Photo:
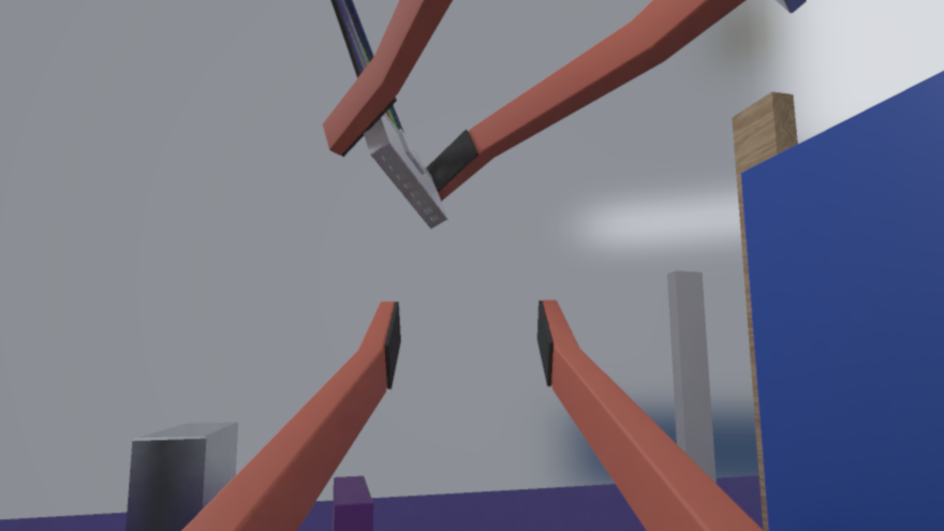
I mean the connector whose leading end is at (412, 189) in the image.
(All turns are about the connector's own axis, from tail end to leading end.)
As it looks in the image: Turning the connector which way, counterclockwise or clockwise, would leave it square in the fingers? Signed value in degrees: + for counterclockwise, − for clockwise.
18.4
